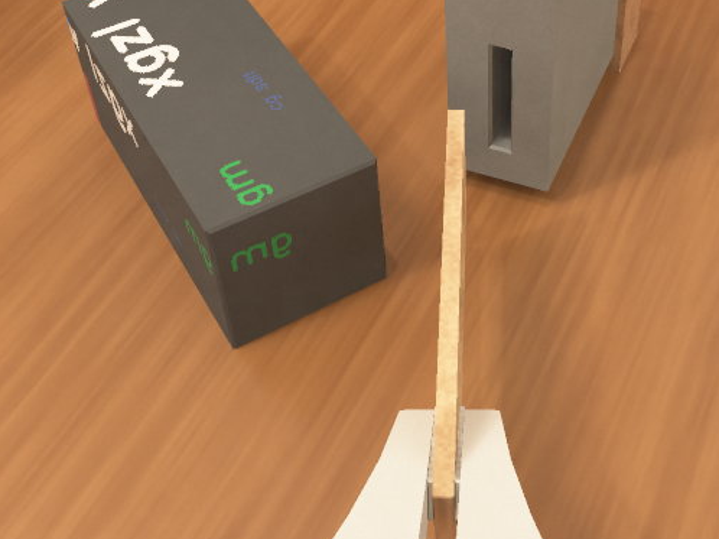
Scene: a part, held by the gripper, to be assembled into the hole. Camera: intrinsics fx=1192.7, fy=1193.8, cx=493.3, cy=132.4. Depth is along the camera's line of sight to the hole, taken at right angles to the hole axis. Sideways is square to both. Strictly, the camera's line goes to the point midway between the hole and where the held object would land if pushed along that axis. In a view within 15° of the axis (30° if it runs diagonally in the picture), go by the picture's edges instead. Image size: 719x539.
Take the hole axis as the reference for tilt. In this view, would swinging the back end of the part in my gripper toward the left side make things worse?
No
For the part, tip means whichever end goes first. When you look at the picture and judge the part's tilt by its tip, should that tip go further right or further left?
The tip should go further right.
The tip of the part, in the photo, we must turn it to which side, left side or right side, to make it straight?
right
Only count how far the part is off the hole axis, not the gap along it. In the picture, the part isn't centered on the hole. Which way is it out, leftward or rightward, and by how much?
Leftward, 1.8 mm
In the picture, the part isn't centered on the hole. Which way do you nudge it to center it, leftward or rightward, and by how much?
Rightward, 1.8 mm
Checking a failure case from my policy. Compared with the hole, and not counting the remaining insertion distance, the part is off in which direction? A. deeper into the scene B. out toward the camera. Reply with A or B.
B
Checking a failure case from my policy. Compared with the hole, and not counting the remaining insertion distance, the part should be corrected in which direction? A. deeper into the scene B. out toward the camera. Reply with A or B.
A
